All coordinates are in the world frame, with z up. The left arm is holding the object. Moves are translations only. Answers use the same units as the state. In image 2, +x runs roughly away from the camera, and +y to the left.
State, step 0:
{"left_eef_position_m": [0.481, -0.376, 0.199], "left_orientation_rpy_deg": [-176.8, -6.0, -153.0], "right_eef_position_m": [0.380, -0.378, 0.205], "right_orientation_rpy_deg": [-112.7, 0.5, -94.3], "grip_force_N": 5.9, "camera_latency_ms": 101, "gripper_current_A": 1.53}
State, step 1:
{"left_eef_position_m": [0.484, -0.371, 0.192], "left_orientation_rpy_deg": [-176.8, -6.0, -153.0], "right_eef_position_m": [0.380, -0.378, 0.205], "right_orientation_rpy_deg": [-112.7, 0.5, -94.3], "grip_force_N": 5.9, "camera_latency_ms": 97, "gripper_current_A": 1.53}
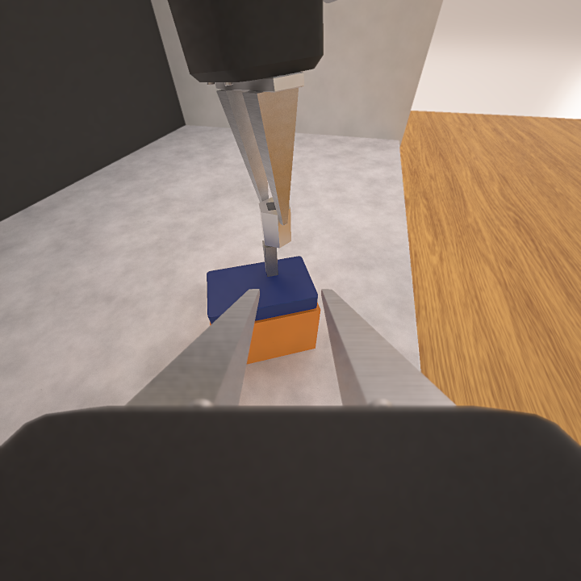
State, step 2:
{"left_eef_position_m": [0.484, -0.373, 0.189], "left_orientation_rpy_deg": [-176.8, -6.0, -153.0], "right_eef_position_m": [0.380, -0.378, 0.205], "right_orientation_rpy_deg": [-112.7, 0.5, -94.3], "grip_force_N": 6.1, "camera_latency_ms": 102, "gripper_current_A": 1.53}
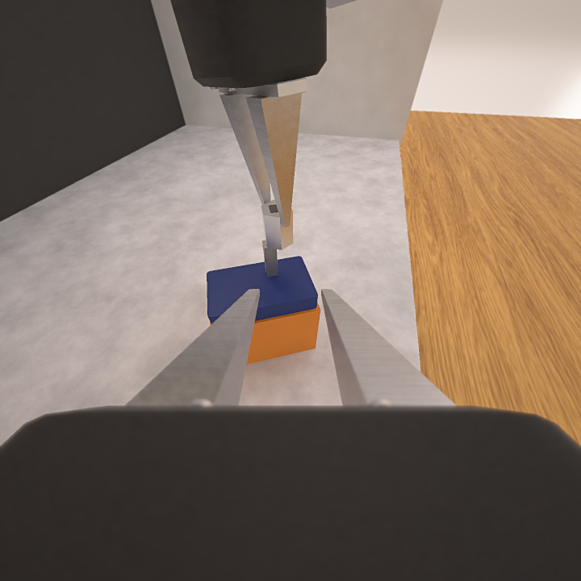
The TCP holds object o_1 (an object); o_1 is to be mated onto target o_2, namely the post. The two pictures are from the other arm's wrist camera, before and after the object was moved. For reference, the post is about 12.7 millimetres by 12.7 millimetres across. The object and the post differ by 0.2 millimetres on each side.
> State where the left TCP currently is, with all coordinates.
[0.484, -0.373, 0.189]
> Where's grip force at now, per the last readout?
6.1 N
